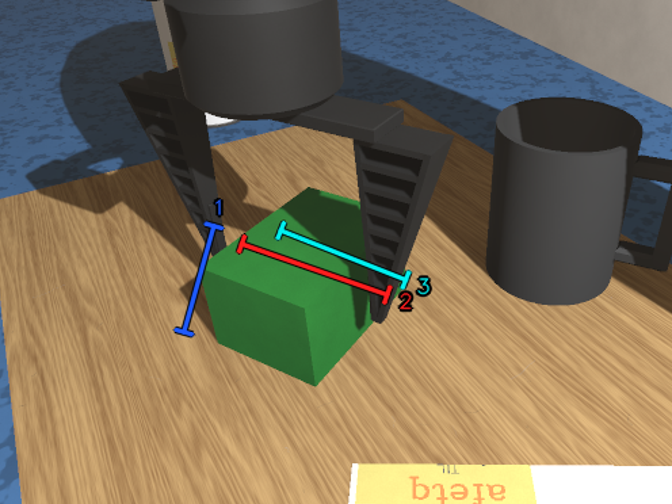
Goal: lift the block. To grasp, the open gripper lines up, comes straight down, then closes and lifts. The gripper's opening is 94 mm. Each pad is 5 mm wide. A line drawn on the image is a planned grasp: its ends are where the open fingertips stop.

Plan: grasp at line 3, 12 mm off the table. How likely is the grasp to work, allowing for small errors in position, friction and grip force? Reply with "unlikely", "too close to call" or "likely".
likely
